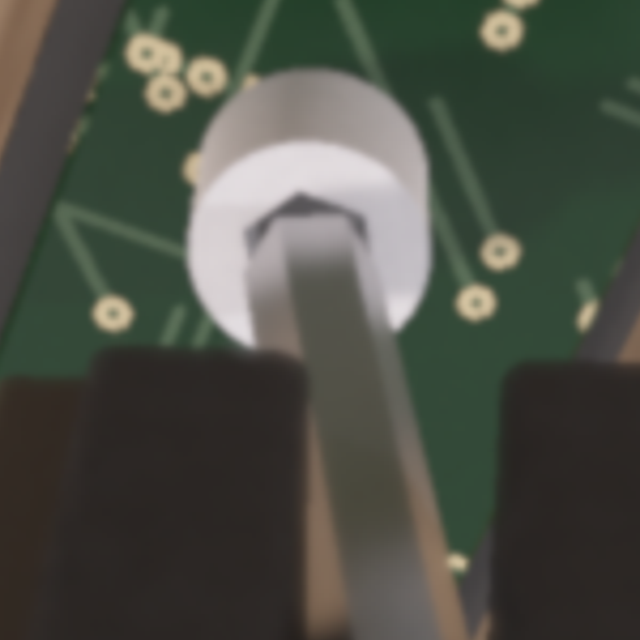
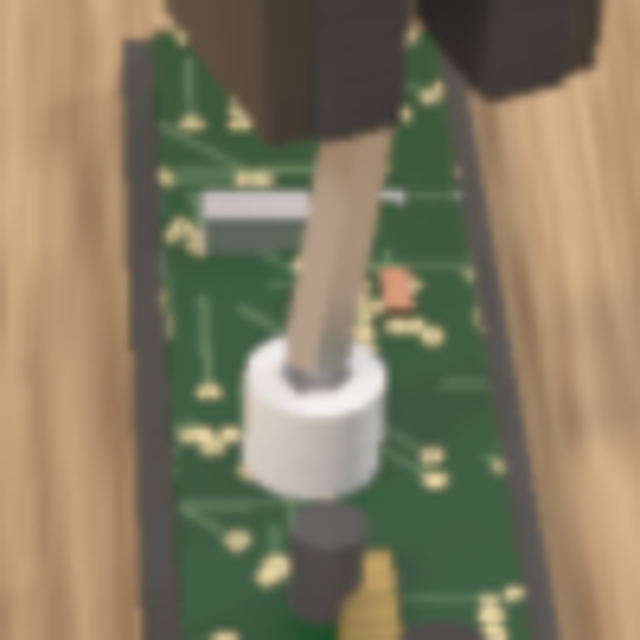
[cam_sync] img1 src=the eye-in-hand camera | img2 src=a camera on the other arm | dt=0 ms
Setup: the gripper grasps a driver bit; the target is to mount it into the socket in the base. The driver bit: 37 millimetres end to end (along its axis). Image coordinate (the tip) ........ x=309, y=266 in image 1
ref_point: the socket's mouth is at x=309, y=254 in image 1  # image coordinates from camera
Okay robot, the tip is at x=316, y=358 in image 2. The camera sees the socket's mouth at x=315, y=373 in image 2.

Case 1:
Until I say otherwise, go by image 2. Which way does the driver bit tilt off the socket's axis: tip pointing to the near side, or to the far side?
Near side
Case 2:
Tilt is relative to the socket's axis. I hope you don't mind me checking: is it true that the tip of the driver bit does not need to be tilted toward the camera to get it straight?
Yes
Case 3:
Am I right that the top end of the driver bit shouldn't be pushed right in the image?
Yes
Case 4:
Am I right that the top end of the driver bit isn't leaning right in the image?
No
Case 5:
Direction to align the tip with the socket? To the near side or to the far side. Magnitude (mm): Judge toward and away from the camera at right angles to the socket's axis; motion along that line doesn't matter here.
Near side, 0.1 mm
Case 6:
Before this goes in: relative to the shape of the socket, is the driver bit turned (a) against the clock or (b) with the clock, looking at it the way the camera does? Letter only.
a
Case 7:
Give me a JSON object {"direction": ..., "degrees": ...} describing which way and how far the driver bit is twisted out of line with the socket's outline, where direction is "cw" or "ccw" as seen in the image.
{"direction": "ccw", "degrees": 21}
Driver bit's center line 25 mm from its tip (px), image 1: x=373, y=592
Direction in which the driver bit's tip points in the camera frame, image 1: [-0.14, -0.57, 0.81]
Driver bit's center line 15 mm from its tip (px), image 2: x=346, y=191
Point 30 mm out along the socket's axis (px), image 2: x=335, y=38
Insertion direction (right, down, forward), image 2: [-0.09, 0.86, 0.50]
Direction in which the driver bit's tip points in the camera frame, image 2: [-0.19, 0.87, 0.45]
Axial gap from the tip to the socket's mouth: 1.4 mm
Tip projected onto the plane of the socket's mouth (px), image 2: x=315, y=372
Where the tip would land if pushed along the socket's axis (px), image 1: x=310, y=252
